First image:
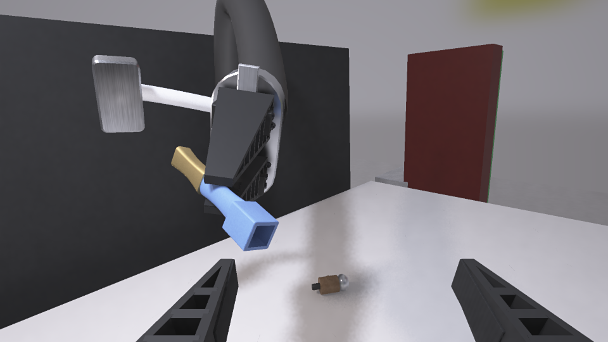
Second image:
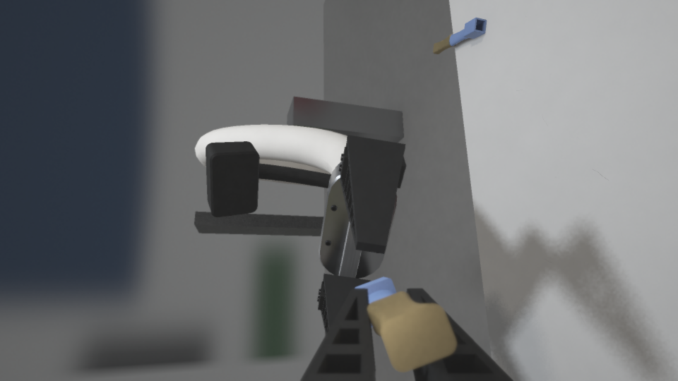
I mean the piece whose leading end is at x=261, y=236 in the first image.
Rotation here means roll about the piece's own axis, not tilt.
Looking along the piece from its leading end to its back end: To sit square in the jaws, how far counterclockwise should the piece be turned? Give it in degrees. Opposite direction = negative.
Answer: 19.6
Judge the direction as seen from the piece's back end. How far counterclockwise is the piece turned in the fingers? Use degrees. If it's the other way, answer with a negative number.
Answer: 19.6
